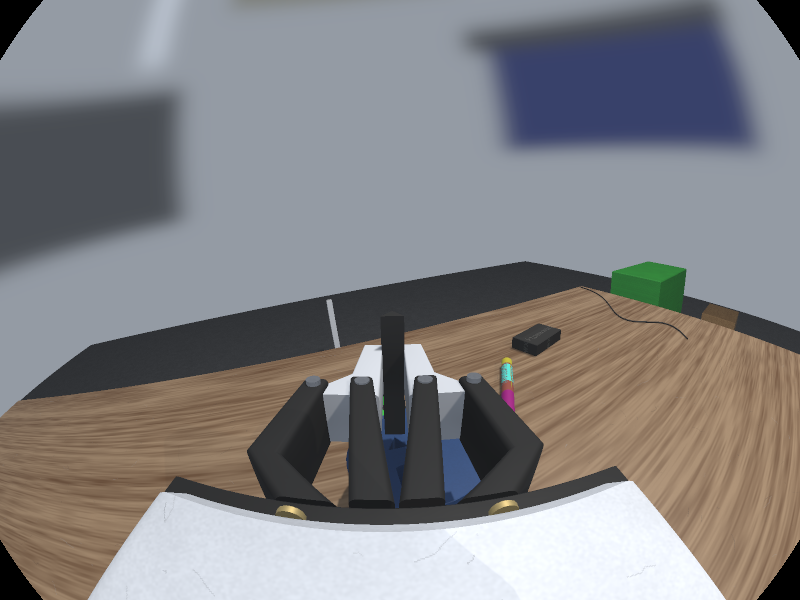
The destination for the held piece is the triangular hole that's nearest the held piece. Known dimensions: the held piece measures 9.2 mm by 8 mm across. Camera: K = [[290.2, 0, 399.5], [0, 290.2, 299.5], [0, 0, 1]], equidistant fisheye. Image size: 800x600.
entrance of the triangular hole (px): (396, 444)
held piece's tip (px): (394, 430)
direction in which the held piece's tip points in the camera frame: [0.01, 0.98, 0.22]
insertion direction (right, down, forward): [0.10, 0.96, 0.27]
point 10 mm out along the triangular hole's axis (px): (394, 429)
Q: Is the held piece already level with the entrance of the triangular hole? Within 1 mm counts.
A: no
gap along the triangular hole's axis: 0.89 cm
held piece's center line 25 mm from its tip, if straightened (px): (388, 387)
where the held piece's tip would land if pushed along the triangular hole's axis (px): (396, 444)
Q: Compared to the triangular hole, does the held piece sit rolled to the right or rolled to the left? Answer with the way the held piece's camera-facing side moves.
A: left
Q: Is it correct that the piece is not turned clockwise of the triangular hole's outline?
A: No
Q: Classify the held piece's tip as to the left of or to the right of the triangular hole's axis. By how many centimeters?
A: 0.00 cm
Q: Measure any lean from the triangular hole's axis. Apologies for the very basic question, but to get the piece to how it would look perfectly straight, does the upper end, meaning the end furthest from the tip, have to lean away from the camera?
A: No
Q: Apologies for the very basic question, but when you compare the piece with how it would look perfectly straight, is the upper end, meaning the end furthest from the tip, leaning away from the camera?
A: Yes
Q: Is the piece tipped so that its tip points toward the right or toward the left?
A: Its tip points toward the left.
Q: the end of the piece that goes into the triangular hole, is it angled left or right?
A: left
